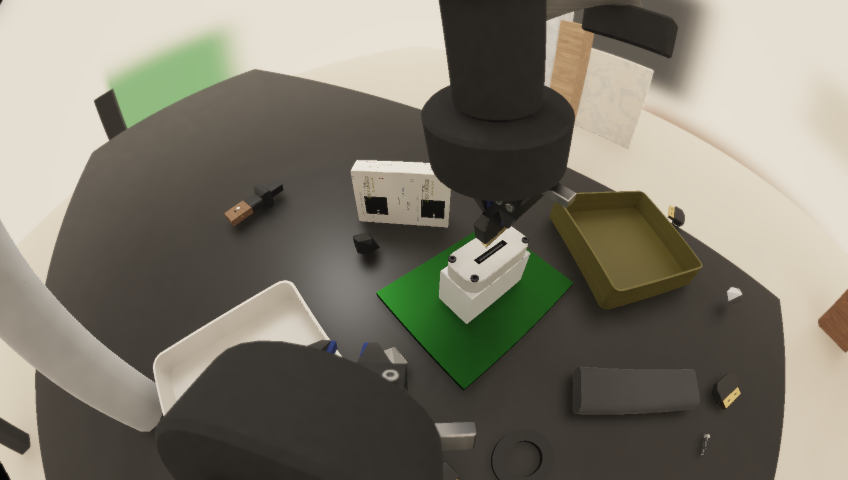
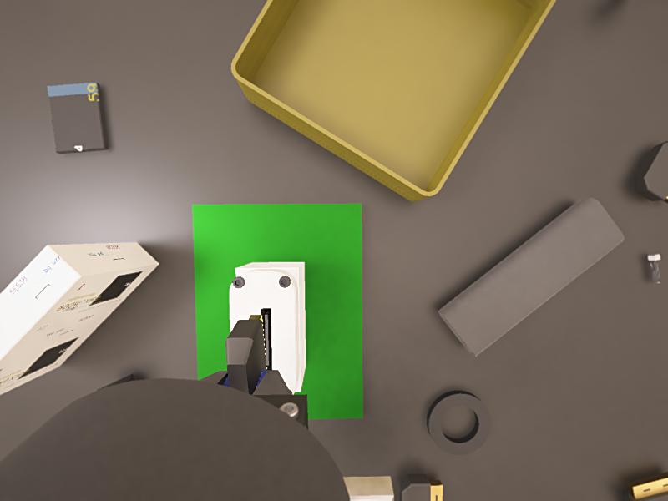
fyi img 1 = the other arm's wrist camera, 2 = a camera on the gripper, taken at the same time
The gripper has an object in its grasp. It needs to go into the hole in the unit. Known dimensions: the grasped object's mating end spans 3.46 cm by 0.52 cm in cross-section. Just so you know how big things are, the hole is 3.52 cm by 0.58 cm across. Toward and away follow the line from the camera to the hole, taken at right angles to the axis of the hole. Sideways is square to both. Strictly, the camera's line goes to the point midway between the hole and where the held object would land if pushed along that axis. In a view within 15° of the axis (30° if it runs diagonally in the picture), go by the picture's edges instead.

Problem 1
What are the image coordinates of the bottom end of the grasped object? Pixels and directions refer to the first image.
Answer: (499, 231)
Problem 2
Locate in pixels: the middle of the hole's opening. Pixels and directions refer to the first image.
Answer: (491, 251)
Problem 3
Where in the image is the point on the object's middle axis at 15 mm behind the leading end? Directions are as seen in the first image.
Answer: (499, 219)
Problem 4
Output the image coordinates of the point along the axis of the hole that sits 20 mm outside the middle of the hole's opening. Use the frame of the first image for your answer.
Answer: (495, 233)
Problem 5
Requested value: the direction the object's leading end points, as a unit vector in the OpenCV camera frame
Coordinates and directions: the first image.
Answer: [0.20, 0.61, 0.77]
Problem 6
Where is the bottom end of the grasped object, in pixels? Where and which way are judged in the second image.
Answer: (259, 347)
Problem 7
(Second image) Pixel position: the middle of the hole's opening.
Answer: (266, 340)
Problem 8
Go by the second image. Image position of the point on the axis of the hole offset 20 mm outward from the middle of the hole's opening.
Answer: (257, 354)
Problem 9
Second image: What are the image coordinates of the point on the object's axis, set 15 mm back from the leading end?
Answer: (250, 368)
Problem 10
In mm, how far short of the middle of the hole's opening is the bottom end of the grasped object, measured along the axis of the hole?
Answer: 20 mm
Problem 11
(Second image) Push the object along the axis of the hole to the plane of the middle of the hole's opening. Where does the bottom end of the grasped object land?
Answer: (268, 333)
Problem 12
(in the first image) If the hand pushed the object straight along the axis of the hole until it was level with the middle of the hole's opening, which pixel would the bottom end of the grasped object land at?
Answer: (495, 250)
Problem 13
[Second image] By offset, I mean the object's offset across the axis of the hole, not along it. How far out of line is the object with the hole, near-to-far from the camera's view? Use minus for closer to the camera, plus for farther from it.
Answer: -4 mm
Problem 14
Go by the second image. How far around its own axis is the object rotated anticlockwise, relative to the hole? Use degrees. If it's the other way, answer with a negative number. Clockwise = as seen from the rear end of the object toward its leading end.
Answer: 0
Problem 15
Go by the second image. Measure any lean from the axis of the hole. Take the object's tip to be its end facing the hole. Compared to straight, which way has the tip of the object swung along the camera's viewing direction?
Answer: Toward the camera
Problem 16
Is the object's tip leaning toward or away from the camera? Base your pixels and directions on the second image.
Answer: It's leaning toward the camera.
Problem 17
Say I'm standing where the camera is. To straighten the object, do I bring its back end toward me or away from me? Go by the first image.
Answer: Away
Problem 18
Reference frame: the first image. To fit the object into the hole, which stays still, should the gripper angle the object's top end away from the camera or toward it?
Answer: Angle the top end 11 degrees away from the camera.
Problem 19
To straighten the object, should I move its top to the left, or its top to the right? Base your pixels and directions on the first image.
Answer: Top to the right
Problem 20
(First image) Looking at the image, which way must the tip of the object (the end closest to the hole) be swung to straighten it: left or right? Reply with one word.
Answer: left
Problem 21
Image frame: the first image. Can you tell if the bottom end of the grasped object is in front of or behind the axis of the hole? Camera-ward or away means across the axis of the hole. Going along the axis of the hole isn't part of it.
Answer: behind
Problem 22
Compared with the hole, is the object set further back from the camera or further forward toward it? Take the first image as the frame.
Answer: Further back
